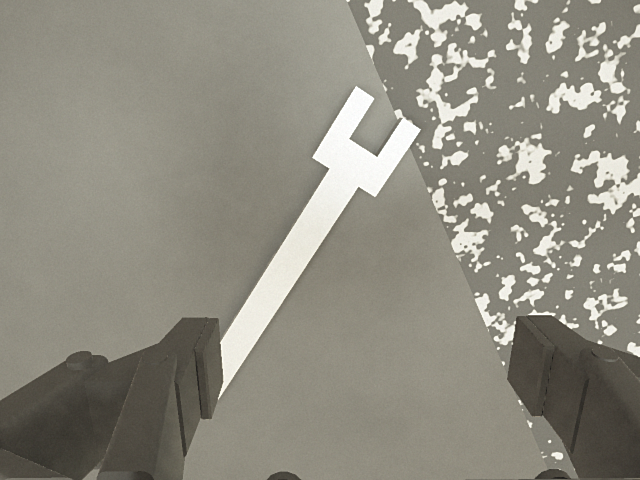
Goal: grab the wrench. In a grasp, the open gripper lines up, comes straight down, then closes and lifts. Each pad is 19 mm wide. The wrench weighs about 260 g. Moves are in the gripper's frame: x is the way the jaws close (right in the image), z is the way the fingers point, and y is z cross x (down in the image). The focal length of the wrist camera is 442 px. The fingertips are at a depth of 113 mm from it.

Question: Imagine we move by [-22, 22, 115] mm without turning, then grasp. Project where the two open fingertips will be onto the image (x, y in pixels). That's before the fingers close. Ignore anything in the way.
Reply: [226, 266] and [369, 265]

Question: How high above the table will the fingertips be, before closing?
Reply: 4 mm

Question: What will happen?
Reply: It's held firmly, and lifts cleanly.
